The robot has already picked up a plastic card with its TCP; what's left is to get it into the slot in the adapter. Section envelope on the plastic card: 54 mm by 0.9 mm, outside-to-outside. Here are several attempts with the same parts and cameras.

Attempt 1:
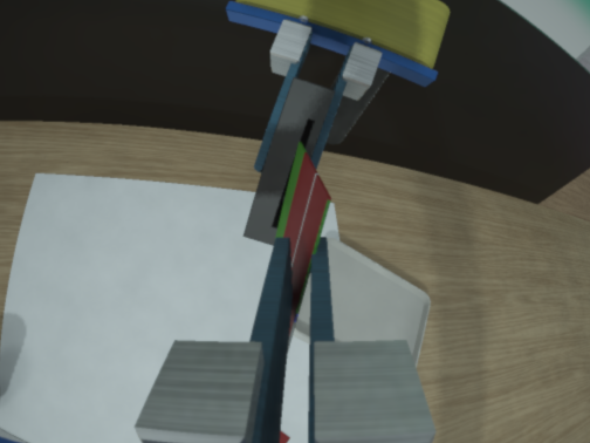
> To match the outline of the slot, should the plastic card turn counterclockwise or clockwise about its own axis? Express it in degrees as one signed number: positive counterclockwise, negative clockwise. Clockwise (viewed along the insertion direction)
-4

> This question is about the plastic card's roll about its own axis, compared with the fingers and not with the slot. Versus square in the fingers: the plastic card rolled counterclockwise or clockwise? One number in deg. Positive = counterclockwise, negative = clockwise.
-15
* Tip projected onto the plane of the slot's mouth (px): [286, 194]
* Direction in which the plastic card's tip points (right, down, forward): [-0.15, -0.48, 0.86]

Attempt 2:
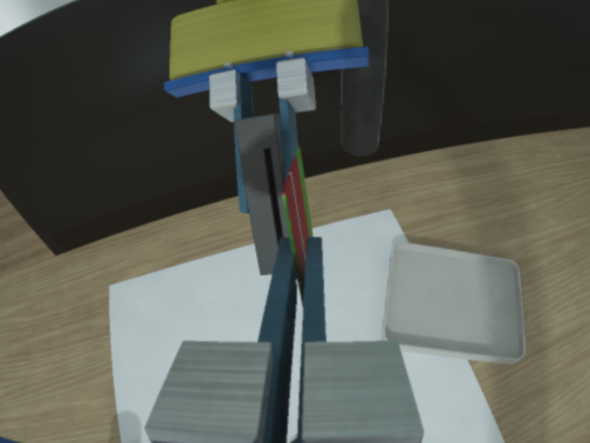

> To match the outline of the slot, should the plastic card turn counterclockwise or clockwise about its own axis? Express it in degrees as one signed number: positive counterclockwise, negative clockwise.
-1

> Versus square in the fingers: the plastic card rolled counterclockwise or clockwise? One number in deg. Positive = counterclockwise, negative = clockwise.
8
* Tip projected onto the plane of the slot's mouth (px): [308, 200]
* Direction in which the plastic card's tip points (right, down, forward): [-0.03, -0.44, 0.90]

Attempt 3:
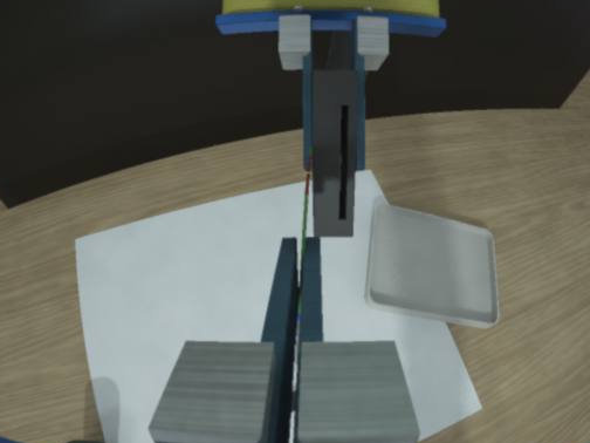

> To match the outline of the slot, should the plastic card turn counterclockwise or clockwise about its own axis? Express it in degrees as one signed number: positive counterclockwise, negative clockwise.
4

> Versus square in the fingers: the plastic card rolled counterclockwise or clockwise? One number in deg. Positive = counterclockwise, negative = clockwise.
-4
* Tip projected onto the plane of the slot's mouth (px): [307, 200]
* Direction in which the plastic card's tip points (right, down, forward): [-0.03, -0.44, 0.90]

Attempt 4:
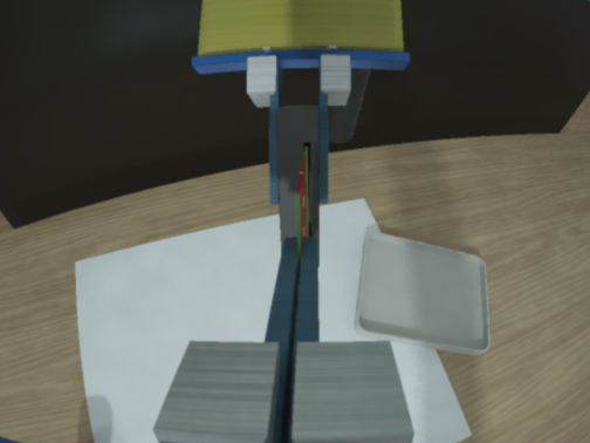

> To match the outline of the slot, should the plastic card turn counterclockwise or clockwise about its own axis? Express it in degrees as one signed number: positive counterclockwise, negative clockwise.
0

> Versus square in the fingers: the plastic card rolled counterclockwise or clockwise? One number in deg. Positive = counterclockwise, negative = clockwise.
0
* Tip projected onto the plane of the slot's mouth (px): [307, 198]
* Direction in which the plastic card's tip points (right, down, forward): [-0.03, -0.44, 0.90]
